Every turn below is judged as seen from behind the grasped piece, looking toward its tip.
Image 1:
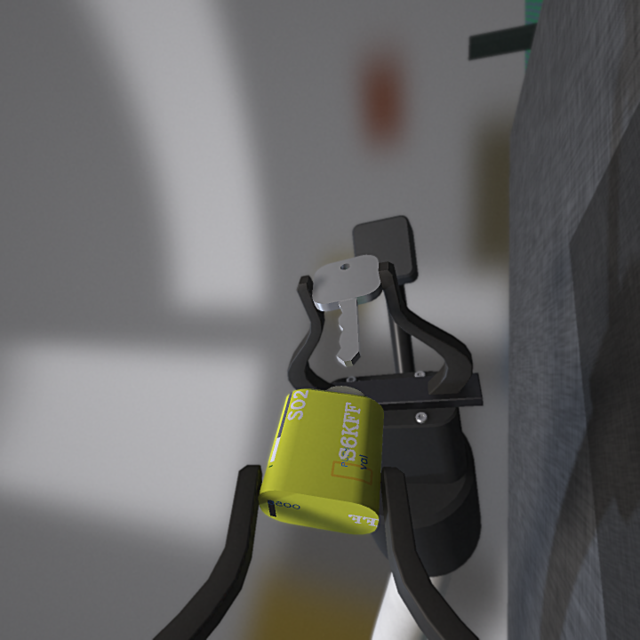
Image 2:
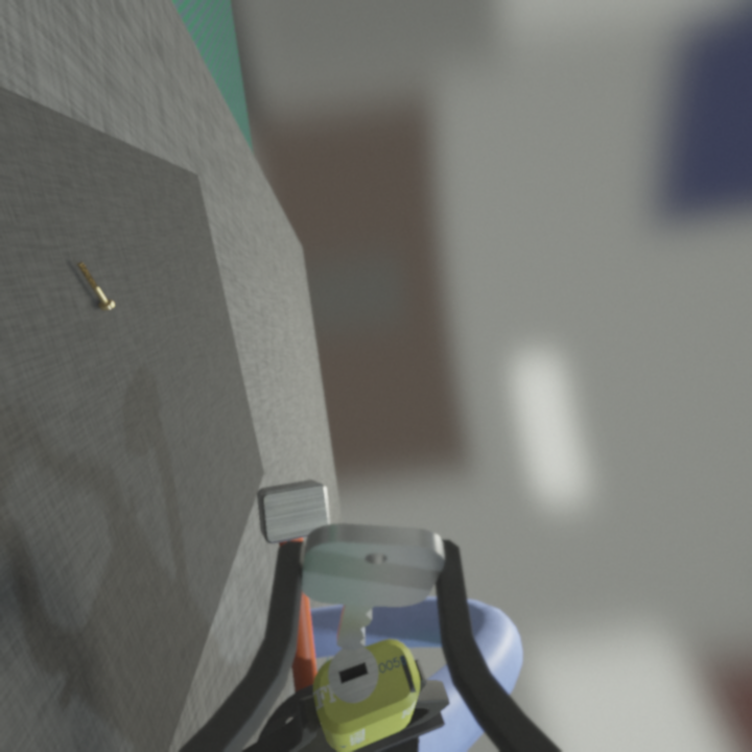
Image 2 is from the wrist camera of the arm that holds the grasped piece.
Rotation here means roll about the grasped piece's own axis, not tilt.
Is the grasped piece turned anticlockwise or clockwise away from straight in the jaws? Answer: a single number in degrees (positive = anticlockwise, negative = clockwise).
0
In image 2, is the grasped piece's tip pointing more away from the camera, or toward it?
Away
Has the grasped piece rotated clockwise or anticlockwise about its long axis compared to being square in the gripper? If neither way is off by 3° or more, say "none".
none
